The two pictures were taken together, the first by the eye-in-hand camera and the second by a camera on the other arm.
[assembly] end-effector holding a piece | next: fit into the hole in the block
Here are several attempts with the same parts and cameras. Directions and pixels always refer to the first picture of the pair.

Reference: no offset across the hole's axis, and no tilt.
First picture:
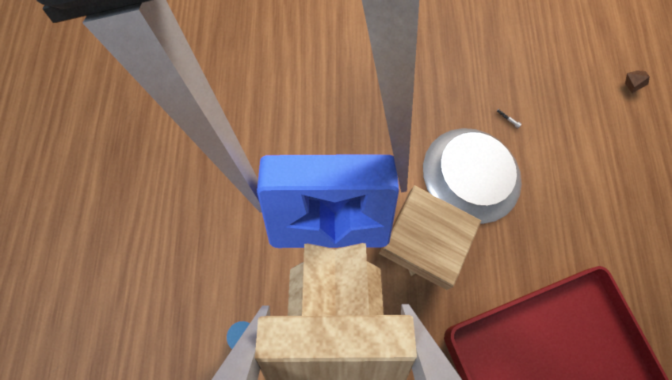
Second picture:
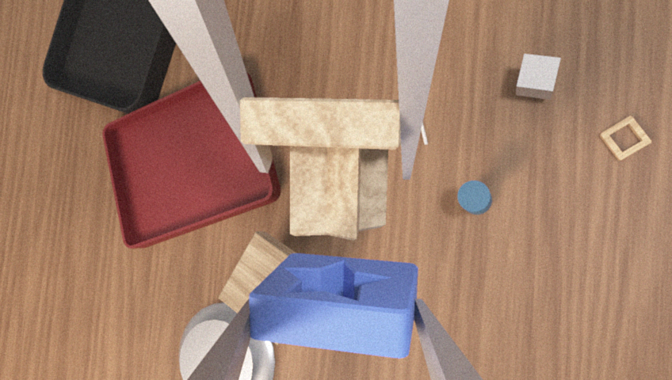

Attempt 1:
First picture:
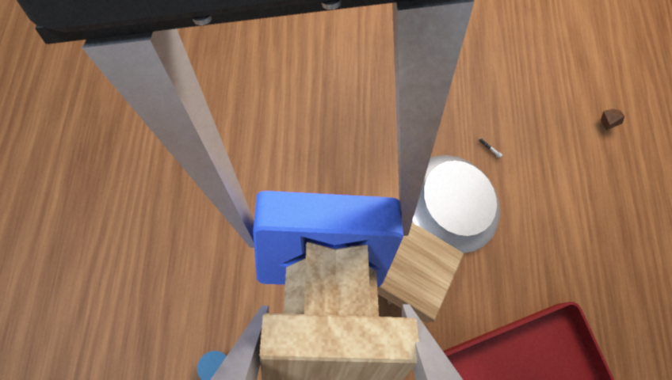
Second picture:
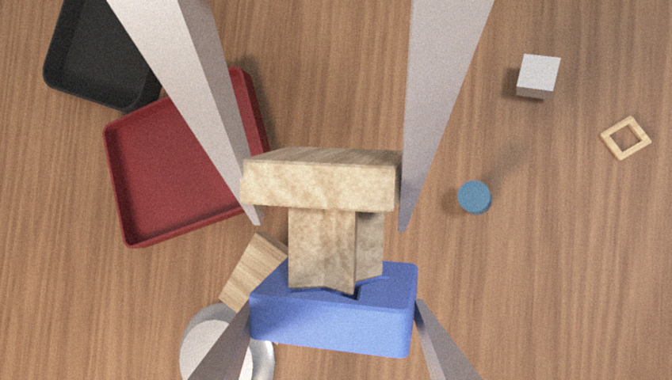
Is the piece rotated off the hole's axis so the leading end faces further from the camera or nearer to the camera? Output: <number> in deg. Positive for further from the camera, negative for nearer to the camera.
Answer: 0
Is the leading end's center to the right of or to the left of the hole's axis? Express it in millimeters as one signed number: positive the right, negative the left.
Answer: 0.8
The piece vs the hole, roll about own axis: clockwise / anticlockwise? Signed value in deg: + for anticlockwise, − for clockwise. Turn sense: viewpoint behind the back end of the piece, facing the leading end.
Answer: 0
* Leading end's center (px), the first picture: (333, 260)
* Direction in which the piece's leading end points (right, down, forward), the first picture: [0.00, -0.82, 0.57]
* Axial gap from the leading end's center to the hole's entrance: 0.2 mm

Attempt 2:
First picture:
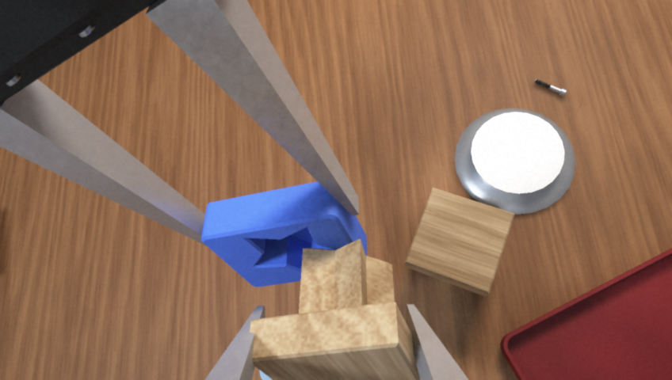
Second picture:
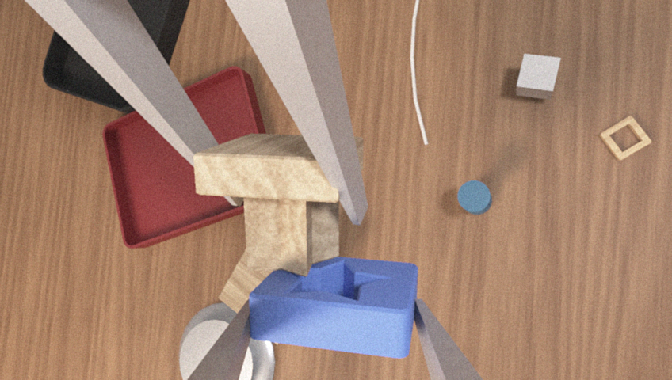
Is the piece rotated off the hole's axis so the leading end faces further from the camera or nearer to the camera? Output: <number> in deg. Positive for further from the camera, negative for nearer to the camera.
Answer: 4
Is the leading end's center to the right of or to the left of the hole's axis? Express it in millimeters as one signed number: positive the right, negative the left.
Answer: 23.3
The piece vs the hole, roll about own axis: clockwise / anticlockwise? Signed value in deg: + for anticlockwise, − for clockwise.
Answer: 0
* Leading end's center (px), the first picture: (343, 261)
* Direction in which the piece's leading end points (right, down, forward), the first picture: [0.02, -0.78, 0.62]
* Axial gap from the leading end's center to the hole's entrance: 3.5 mm

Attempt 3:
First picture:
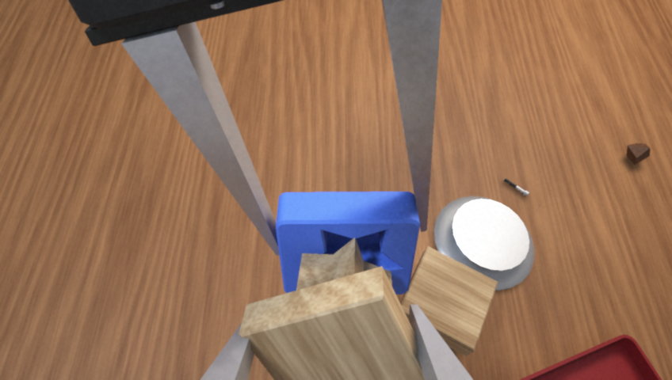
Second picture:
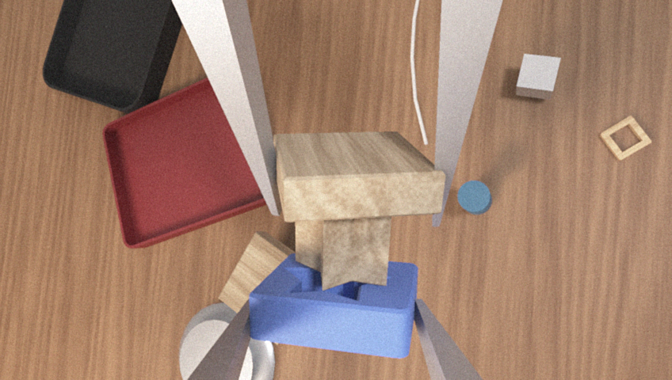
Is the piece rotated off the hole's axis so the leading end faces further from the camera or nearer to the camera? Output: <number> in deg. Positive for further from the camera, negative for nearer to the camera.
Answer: 11
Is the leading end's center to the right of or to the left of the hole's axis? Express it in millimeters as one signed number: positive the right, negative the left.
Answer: -4.9
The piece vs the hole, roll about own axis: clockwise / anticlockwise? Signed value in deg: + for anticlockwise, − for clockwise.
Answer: 23
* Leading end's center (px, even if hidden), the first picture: (343, 271)
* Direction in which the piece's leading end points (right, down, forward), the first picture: [0.05, -0.55, 0.84]
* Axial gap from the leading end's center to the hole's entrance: 3.5 mm
